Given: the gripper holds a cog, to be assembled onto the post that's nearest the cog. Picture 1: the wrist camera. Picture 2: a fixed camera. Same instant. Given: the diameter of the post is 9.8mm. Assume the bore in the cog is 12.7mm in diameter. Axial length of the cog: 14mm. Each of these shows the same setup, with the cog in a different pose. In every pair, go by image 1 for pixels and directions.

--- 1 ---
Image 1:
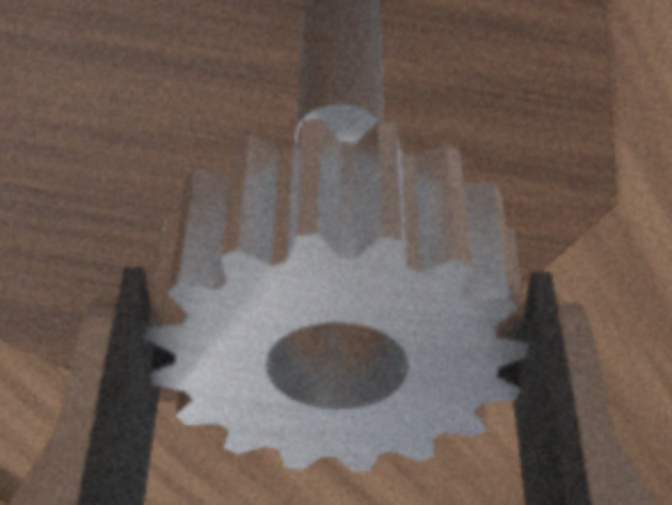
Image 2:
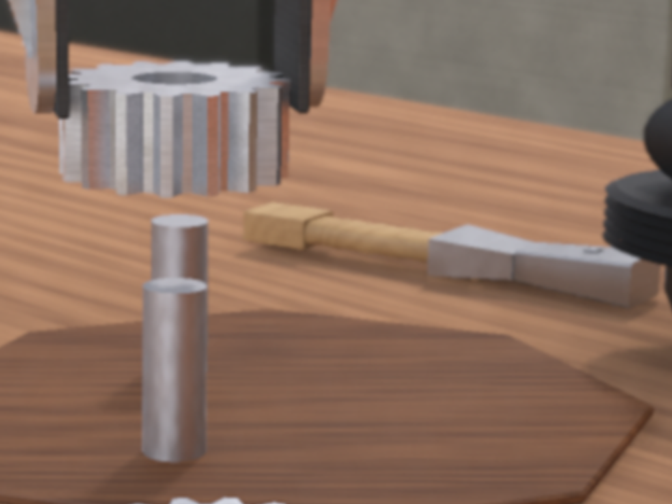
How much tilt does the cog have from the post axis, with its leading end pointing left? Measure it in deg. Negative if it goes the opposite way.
0
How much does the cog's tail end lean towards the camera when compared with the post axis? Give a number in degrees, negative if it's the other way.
0
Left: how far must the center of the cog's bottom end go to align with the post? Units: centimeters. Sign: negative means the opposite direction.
0.00
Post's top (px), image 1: (339, 139)

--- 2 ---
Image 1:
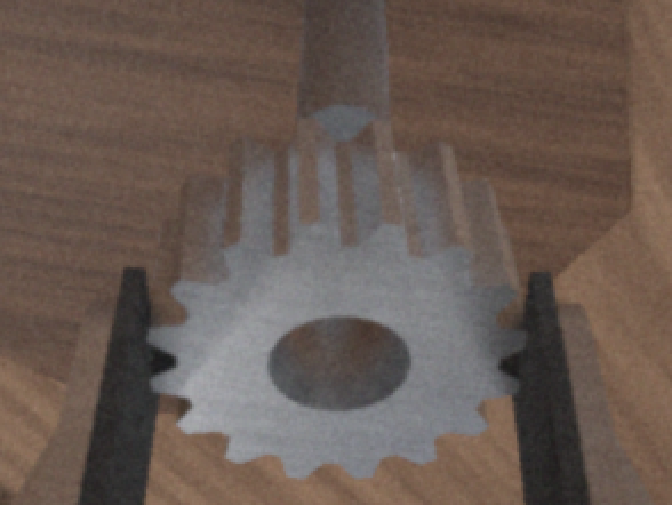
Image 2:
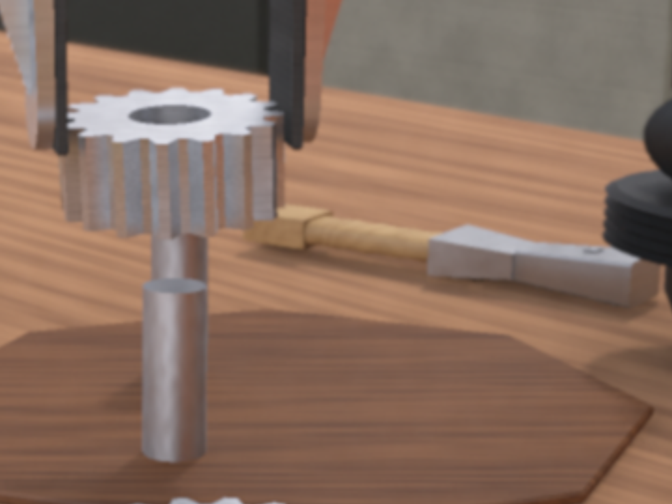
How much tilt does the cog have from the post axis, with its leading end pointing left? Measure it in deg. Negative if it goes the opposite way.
3
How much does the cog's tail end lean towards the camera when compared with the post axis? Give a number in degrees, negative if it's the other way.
4
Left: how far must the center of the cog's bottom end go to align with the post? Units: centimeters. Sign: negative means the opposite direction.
-0.08
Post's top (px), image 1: (343, 142)

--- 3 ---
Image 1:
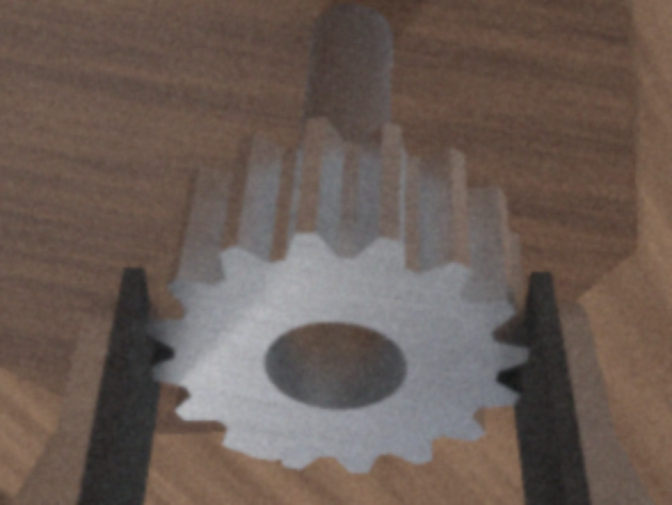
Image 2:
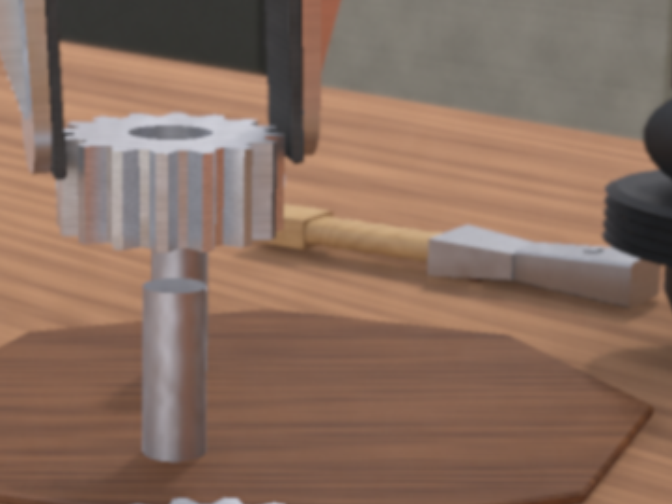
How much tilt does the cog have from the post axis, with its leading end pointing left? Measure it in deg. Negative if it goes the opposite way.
0
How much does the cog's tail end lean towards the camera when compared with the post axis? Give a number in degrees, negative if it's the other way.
0
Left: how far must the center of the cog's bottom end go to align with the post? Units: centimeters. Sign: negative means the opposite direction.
0.05
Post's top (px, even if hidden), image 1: (341, 186)
